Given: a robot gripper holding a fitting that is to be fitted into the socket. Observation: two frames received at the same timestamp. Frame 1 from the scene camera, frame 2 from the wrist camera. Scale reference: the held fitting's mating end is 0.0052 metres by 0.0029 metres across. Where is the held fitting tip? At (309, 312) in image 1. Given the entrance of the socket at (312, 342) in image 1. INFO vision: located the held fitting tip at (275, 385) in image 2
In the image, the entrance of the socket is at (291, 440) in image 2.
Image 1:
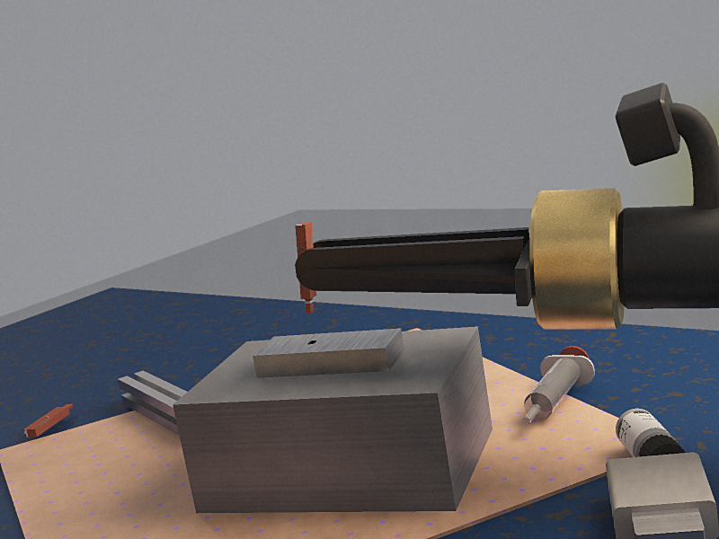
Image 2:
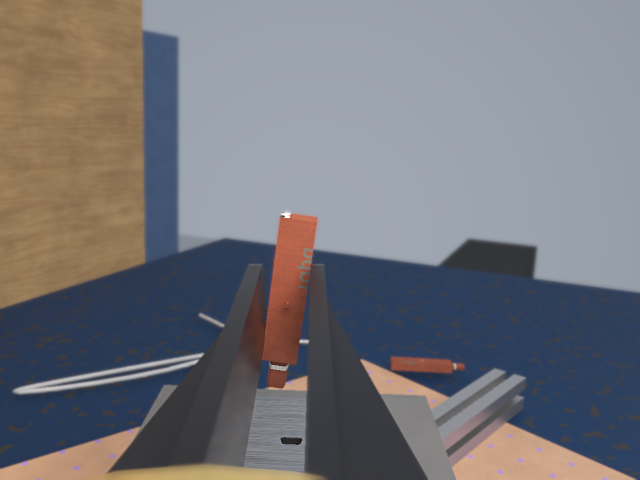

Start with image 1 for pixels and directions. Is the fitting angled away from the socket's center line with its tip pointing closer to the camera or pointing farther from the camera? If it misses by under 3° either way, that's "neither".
closer
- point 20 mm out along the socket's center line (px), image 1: (305, 308)

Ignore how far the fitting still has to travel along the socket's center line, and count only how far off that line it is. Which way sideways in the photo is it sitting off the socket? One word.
right

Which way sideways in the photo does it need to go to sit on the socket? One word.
left

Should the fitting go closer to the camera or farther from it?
Farther

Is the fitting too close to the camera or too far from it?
Too close
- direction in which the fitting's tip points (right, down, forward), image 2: [-0.14, 0.95, 0.26]
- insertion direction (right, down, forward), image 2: [-0.04, 0.98, 0.19]

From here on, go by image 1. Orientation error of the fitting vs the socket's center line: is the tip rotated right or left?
left

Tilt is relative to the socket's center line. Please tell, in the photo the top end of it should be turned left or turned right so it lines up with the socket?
left
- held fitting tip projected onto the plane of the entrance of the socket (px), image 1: (315, 344)
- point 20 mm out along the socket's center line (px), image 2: (293, 376)
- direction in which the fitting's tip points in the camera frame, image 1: [0.06, 0.98, 0.16]
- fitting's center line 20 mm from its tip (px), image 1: (307, 276)
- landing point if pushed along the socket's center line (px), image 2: (274, 447)

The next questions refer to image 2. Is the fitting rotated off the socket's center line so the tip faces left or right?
left
